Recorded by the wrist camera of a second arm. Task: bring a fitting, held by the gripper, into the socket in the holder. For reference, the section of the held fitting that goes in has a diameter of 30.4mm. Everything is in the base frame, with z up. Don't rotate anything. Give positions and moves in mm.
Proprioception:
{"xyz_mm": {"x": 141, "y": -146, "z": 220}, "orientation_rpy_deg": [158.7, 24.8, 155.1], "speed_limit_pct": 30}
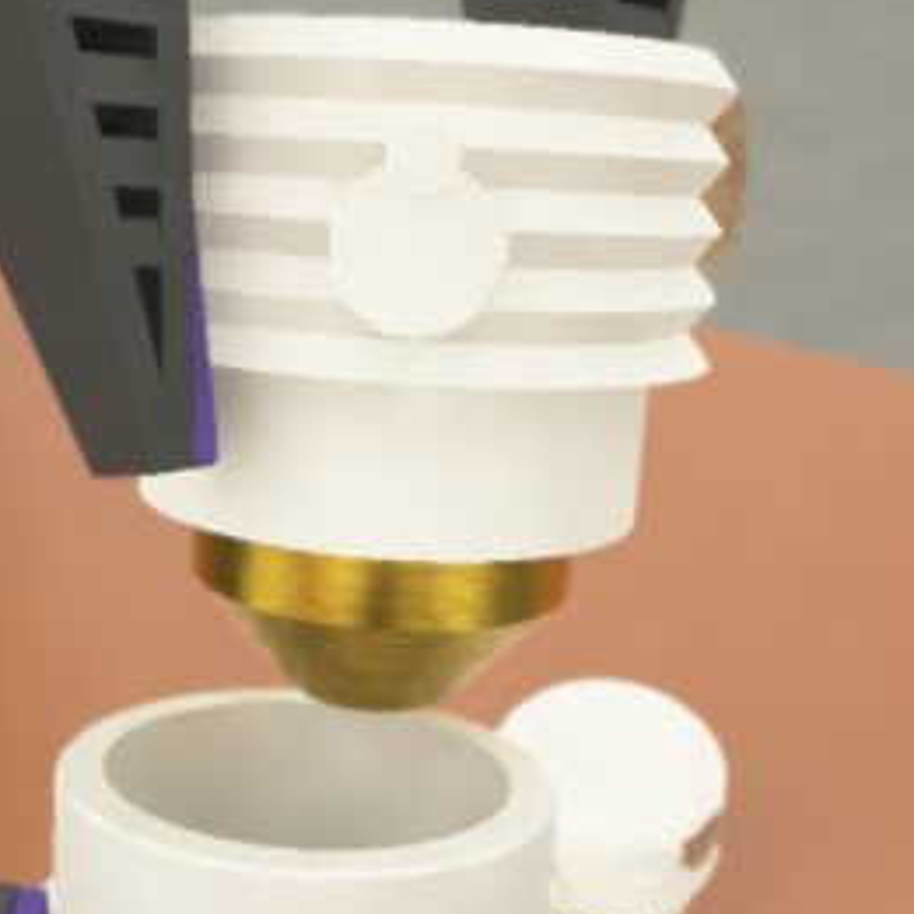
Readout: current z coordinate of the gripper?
220
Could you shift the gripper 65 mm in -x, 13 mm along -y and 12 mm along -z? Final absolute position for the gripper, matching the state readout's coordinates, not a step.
{"x": 76, "y": -159, "z": 208}
